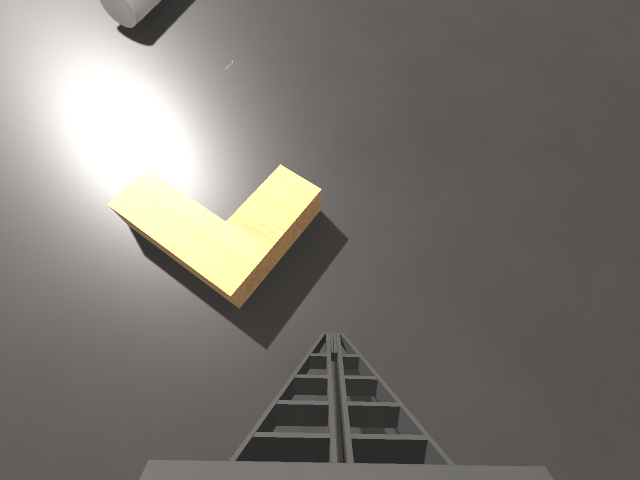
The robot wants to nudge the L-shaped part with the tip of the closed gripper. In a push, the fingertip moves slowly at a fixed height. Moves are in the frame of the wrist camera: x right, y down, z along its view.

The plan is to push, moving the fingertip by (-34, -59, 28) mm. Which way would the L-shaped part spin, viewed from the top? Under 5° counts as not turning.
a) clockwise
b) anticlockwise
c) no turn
b
